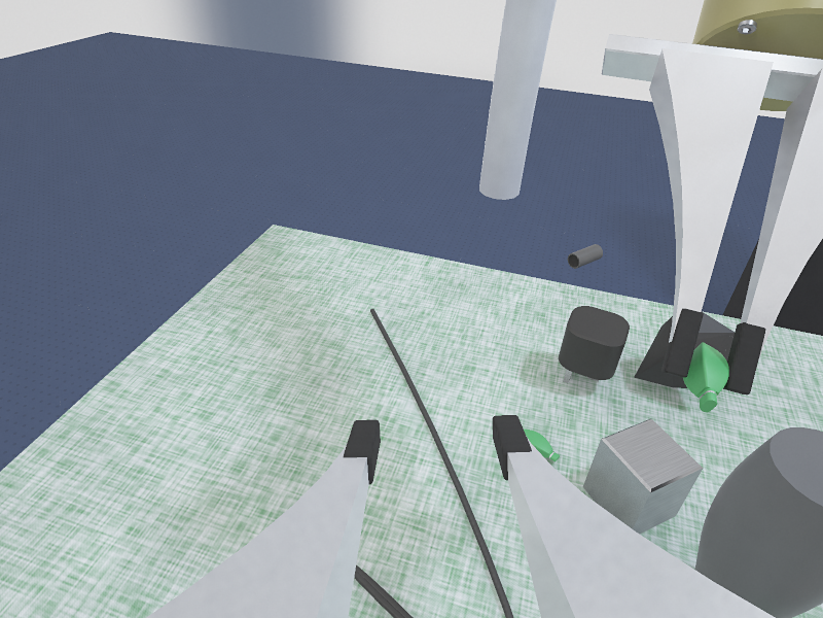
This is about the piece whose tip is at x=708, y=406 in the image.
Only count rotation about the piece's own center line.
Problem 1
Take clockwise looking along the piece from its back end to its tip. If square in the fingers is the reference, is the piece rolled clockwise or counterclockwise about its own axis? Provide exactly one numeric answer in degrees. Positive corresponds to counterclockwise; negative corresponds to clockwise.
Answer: 18

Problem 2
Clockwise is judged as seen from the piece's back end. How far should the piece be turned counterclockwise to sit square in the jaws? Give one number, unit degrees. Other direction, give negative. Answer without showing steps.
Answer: -18
